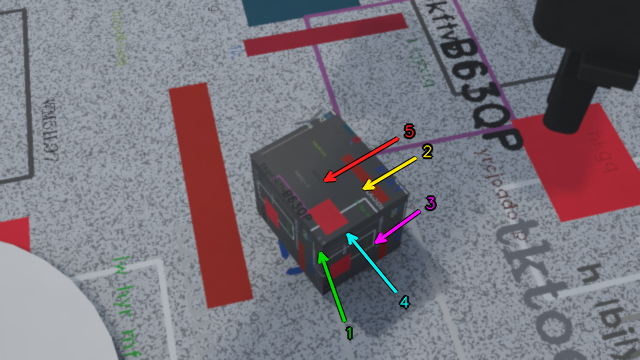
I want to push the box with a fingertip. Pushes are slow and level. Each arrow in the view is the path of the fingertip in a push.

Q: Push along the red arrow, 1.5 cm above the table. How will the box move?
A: It slides, and turns counterclockwise by about 30° (seen from above).
